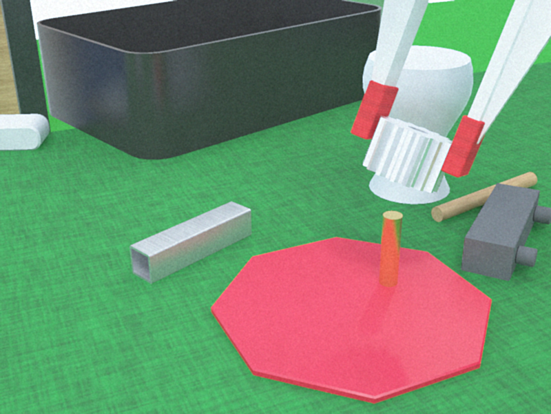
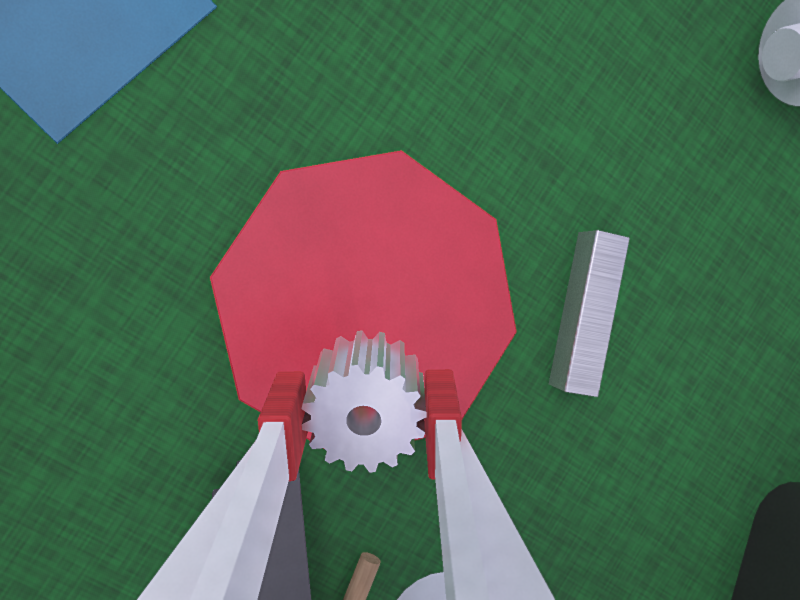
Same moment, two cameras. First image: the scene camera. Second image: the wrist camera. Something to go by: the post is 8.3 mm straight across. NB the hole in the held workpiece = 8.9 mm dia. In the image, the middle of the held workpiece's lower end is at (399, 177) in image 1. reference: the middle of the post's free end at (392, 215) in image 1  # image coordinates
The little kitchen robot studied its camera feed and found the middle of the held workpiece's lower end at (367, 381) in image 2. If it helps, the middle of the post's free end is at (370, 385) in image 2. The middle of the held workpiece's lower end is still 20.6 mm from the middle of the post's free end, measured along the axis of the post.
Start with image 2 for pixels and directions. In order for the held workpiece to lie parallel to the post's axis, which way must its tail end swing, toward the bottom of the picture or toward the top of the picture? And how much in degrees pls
Up, 18 deg
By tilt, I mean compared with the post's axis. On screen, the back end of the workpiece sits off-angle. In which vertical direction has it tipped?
Down
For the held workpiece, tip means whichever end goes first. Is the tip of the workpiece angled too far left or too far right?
Too far right
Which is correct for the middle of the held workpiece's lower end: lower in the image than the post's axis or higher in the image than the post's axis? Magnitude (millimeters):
Higher, 6 mm
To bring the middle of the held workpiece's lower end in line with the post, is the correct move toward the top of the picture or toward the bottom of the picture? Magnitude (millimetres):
Down, 6 mm
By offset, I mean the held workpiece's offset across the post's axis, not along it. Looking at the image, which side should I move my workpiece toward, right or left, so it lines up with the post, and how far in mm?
Right, 4 mm
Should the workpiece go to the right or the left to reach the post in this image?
The right
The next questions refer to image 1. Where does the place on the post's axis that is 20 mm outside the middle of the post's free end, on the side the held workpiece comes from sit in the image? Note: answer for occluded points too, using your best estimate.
(395, 171)
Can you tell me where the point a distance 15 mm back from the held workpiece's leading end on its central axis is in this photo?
(413, 142)
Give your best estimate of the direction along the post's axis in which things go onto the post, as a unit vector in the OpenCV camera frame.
[0.01, 0.90, 0.43]
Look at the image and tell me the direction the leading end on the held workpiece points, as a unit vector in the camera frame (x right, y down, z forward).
[-0.32, 0.91, 0.26]
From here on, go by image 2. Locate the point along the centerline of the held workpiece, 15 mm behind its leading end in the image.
(364, 409)
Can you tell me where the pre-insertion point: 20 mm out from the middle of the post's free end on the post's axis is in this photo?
(381, 399)
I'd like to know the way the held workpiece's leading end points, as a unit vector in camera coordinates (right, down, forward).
[0.00, -0.37, 0.93]
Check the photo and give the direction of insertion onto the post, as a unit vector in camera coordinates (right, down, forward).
[-0.21, -0.06, 0.98]
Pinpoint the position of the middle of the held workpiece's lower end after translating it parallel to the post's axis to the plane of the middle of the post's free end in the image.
(357, 368)
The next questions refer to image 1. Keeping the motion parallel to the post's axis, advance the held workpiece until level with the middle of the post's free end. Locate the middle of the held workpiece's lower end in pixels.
(396, 222)
